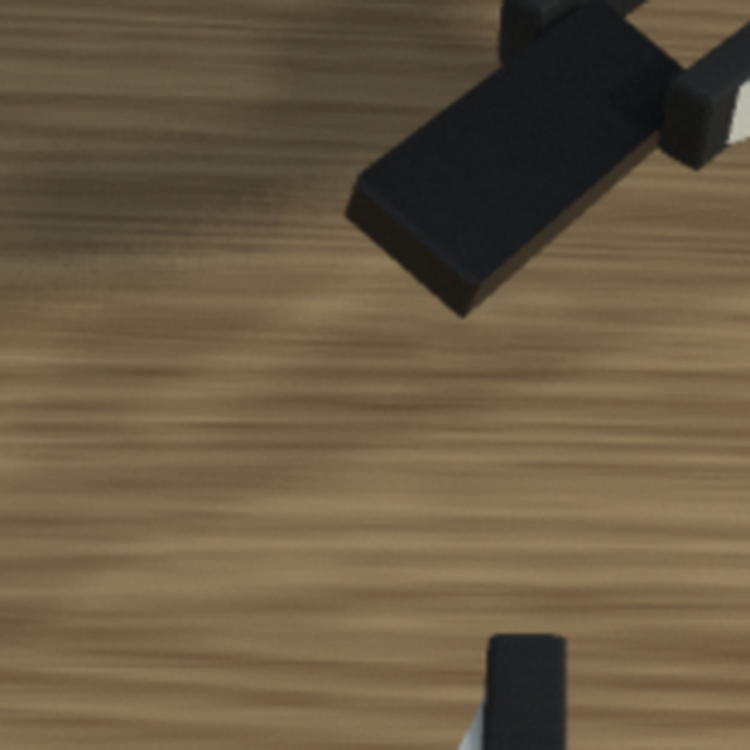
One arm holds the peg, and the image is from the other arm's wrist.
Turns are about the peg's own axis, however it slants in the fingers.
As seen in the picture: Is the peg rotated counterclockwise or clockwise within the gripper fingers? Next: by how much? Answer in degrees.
clockwise, 17°
